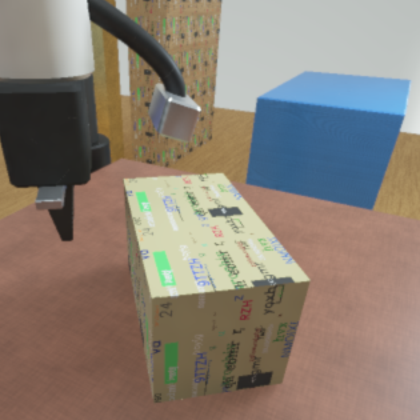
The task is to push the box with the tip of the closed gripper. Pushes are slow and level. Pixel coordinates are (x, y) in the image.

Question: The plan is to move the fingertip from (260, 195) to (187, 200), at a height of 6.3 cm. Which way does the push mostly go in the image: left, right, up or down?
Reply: left

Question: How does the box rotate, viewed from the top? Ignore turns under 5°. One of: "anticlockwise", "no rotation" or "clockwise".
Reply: anticlockwise
